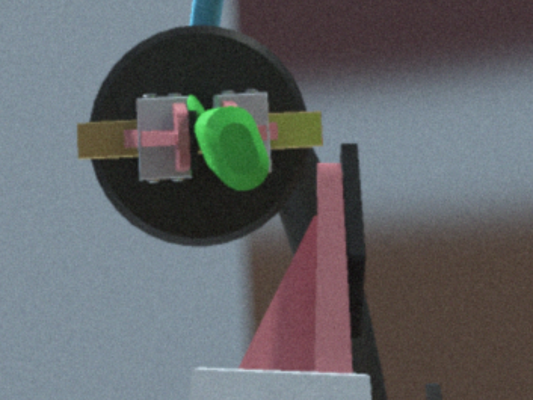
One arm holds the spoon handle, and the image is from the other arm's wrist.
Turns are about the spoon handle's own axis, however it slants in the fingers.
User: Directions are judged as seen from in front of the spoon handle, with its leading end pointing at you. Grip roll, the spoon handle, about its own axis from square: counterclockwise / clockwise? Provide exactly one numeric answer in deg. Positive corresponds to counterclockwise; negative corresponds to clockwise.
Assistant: 19

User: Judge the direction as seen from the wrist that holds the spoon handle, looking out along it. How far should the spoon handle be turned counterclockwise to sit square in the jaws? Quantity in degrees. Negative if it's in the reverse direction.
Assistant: 19

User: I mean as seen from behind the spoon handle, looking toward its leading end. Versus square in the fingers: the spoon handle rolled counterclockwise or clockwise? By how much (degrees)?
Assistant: 19° clockwise

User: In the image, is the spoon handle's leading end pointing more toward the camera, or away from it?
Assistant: Toward

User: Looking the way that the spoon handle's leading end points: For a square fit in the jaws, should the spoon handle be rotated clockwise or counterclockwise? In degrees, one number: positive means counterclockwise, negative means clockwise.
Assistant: 19
